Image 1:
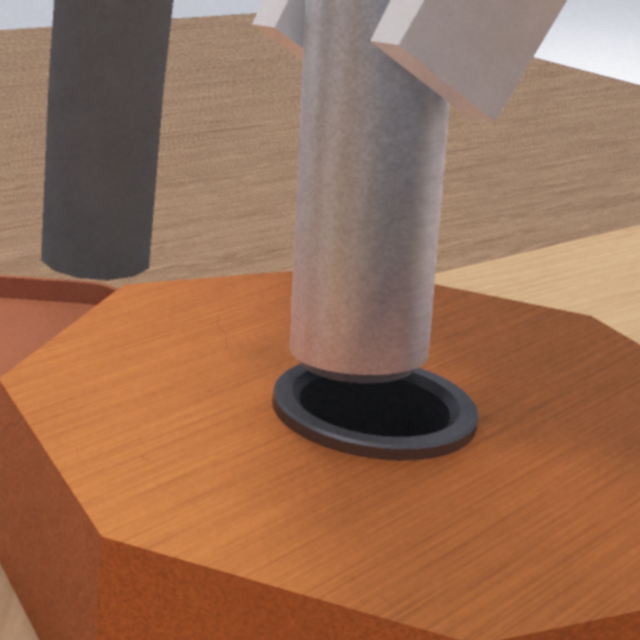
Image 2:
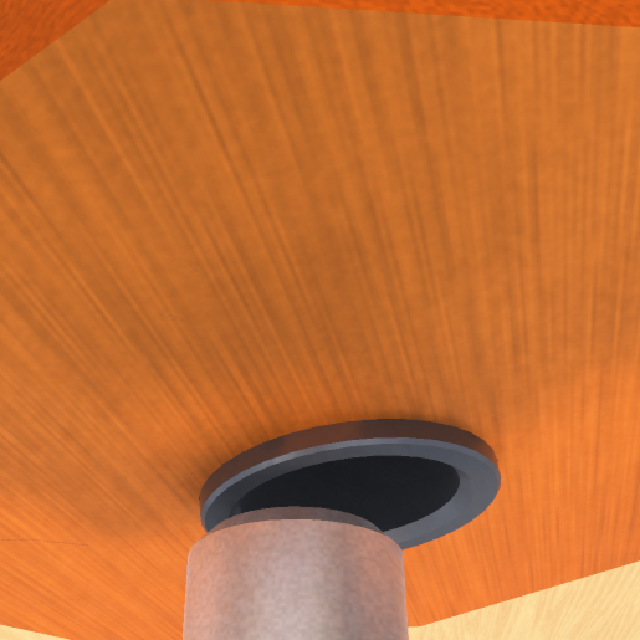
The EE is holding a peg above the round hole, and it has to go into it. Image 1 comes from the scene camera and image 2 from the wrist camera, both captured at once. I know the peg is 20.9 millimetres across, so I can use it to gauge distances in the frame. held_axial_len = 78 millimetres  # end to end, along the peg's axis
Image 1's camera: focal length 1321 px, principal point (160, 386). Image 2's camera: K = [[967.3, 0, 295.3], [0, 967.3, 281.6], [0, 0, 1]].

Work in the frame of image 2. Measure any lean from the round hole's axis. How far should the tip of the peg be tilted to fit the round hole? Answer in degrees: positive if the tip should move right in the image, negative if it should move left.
-6°
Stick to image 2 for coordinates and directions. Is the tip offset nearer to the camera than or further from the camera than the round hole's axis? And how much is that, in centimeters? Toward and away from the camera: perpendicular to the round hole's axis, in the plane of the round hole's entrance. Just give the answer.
nearer, 0.1 cm
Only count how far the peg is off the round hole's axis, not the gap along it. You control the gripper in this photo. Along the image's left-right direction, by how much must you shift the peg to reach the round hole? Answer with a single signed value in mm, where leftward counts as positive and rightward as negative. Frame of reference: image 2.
-6 mm
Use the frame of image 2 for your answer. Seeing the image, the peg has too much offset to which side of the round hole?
The left
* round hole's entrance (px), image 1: (375, 397)
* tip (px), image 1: (357, 363)
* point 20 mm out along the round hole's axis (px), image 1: (394, 272)
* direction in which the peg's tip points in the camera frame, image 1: [-0.01, 0.94, 0.35]
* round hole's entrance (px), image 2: (351, 510)
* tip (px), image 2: (295, 539)
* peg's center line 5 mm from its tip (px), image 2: (295, 590)
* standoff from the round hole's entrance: 0.3 cm
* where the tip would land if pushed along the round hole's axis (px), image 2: (292, 512)
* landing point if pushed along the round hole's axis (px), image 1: (355, 380)
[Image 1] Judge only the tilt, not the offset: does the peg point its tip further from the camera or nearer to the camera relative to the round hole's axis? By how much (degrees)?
nearer, 5°
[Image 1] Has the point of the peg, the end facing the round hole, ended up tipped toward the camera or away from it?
Toward the camera
